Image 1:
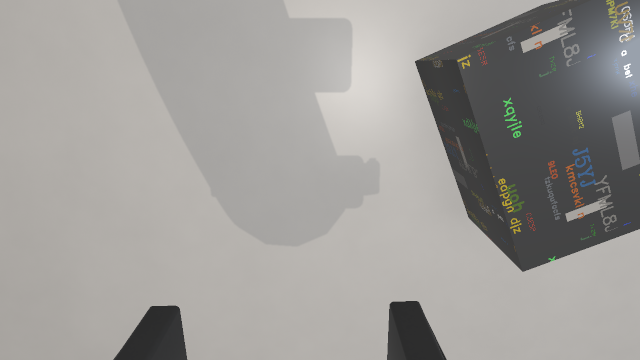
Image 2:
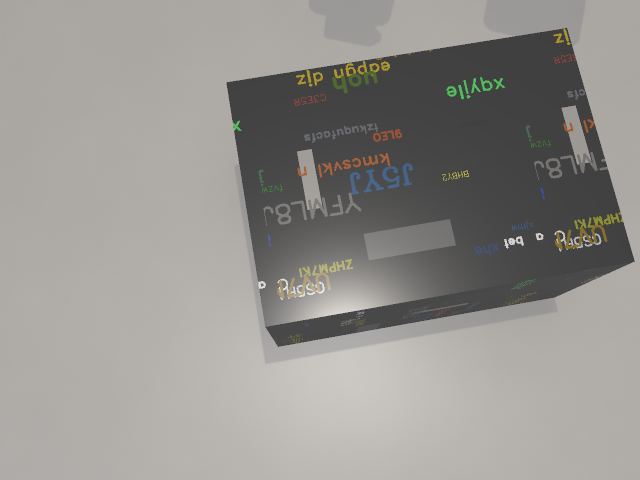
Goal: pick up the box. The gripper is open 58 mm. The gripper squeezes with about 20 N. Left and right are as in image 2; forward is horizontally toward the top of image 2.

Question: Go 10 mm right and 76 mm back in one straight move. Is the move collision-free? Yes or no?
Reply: Yes
